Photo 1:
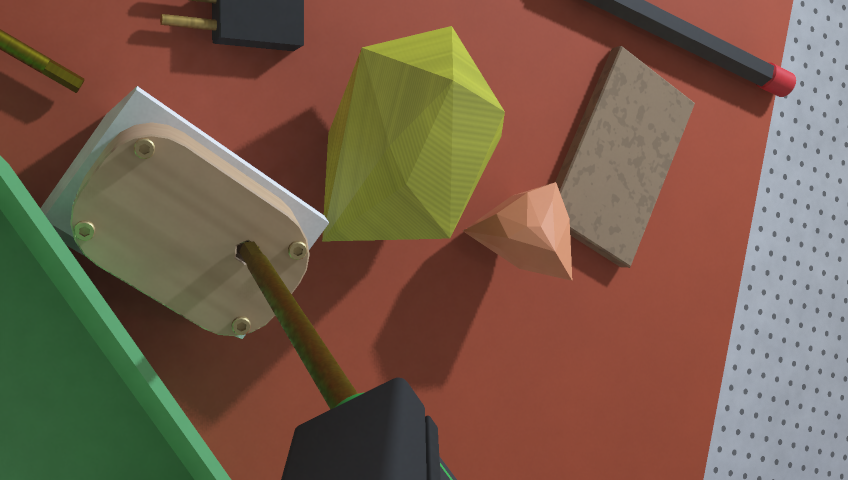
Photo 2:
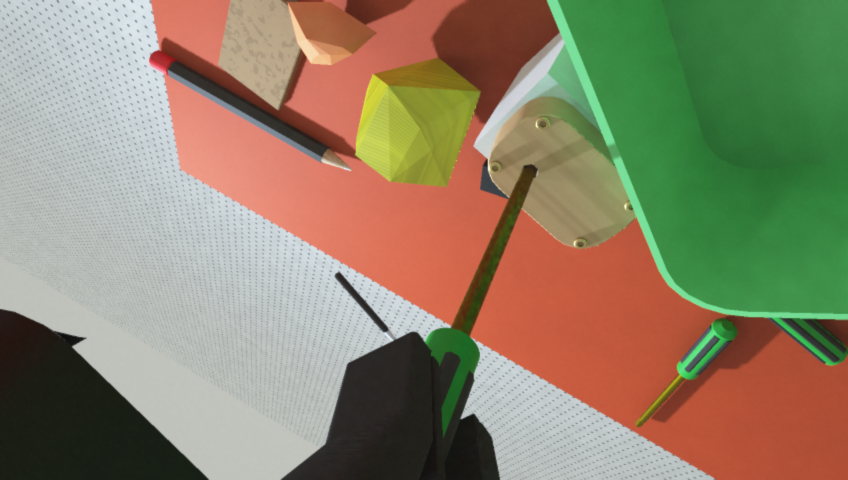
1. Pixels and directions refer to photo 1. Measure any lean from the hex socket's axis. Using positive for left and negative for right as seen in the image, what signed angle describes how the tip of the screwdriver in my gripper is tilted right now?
5°
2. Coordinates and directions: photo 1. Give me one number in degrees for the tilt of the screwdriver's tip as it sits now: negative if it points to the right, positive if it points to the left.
+5°
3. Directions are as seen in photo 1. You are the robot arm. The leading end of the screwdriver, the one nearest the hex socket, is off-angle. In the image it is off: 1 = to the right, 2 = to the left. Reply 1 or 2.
2
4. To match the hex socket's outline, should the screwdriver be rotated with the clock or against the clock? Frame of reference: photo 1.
against
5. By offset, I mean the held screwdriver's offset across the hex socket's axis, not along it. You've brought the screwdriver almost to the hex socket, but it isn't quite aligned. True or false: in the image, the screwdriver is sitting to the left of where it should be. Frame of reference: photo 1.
False
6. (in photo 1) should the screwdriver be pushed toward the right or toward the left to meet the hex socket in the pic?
toward the left
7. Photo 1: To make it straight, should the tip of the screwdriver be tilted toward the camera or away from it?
The tip should be tilted 2° away from the camera.
